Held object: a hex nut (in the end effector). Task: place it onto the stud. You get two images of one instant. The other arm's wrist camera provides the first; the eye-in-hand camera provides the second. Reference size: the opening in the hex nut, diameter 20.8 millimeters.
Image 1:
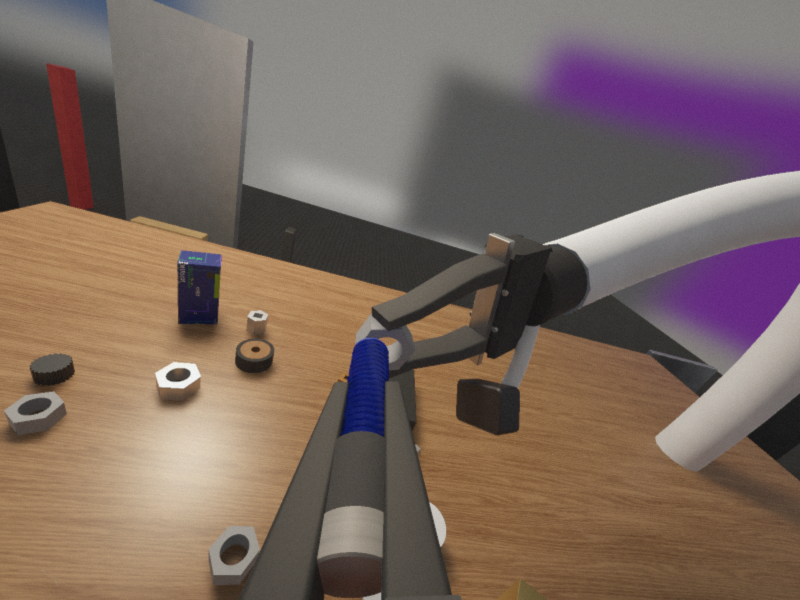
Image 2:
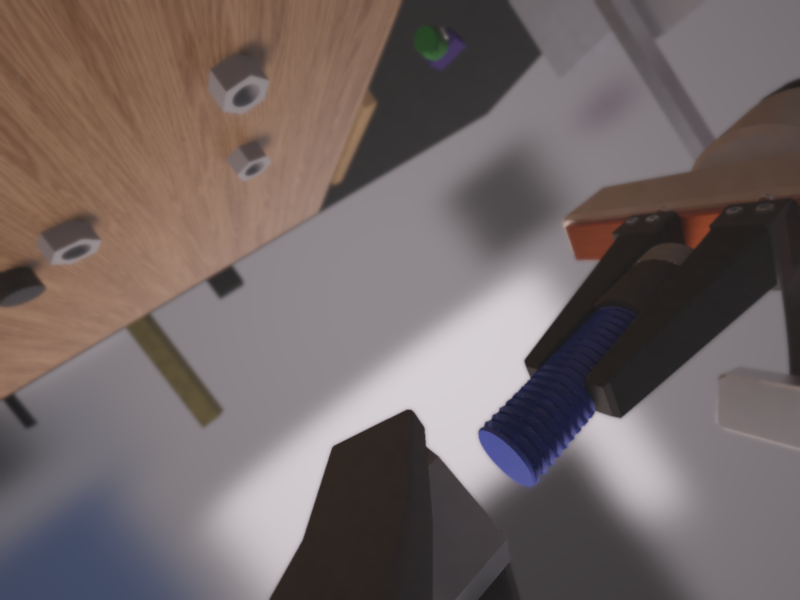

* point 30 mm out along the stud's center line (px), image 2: (422, 545)
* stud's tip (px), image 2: (503, 457)
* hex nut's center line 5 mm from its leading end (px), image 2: (436, 505)
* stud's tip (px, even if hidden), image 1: (370, 352)
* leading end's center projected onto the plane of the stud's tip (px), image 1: (385, 371)
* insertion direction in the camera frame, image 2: [0.74, -0.54, 0.39]

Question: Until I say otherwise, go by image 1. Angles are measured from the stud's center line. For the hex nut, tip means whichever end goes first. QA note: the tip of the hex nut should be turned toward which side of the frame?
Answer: Left

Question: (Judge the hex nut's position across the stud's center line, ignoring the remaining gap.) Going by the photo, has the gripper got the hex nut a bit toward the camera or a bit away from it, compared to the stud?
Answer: A bit away from the camera, 13 mm.

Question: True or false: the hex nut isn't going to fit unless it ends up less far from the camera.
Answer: True

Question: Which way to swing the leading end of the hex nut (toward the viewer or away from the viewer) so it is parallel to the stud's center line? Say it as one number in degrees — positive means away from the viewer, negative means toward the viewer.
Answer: -3

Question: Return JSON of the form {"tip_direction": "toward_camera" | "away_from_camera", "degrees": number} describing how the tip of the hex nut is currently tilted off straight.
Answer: {"tip_direction": "away_from_camera", "degrees": 3}
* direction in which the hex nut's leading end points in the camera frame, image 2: [0.75, -0.59, 0.32]
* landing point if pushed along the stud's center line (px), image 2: (507, 431)
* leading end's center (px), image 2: (452, 488)
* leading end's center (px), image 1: (385, 350)
